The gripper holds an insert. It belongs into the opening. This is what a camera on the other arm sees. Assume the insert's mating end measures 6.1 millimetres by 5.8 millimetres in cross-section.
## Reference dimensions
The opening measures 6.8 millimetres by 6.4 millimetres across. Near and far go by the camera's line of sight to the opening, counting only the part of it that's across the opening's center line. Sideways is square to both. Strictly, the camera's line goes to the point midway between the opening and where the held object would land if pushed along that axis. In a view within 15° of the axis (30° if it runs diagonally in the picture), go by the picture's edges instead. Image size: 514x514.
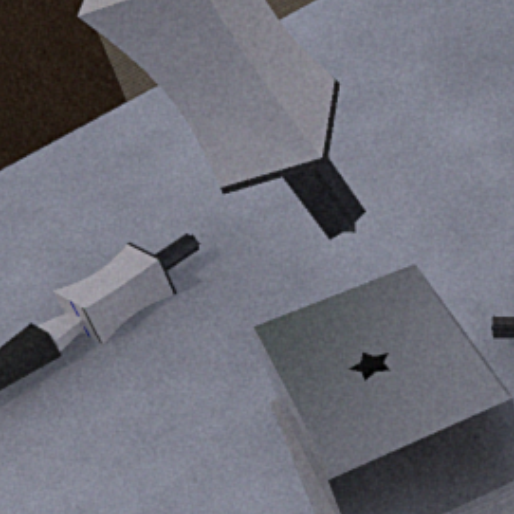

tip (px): (344, 223)
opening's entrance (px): (371, 365)
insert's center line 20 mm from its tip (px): (263, 109)
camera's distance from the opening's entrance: 18.7 cm
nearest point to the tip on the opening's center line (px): (320, 202)
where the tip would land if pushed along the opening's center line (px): (394, 386)
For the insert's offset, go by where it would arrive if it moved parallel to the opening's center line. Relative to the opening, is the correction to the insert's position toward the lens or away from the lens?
Away from the lens
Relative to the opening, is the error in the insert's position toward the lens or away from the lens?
Toward the lens
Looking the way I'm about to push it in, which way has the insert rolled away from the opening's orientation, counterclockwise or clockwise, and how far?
Clockwise, 28°.
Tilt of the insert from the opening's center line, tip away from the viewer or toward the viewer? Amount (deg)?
3° away
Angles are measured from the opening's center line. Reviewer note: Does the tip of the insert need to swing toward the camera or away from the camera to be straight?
The tip needs to swing 3° toward the camera.
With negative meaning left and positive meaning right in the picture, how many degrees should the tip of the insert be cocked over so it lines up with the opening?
-15°
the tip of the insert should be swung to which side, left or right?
left
